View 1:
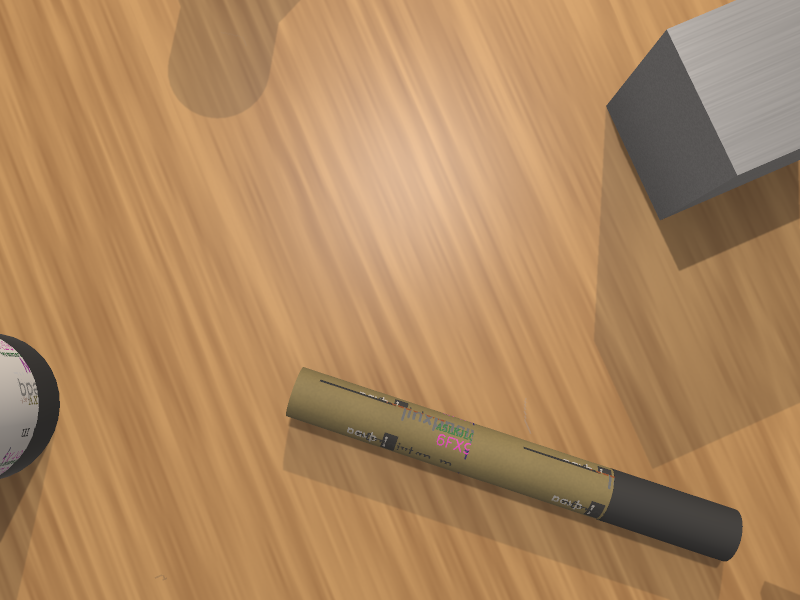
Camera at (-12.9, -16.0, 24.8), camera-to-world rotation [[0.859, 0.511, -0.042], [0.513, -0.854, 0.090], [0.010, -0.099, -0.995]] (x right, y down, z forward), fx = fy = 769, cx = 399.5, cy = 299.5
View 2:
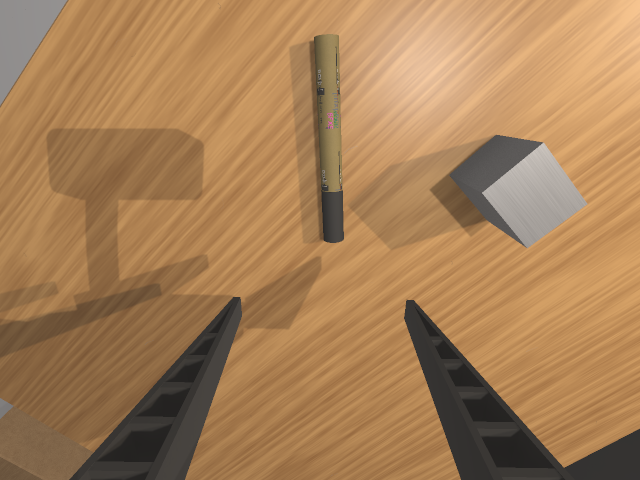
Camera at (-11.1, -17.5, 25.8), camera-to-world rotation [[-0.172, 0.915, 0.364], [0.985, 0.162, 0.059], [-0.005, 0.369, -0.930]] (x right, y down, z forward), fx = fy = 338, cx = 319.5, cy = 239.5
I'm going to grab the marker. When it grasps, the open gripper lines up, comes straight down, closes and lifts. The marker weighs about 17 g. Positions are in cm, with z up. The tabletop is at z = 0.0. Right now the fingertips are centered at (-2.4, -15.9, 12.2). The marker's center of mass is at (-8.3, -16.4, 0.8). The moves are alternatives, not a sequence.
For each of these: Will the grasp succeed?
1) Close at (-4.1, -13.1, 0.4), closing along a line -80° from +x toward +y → Yes.
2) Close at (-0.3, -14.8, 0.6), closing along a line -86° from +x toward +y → No.
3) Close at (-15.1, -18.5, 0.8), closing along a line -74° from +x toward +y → Yes.
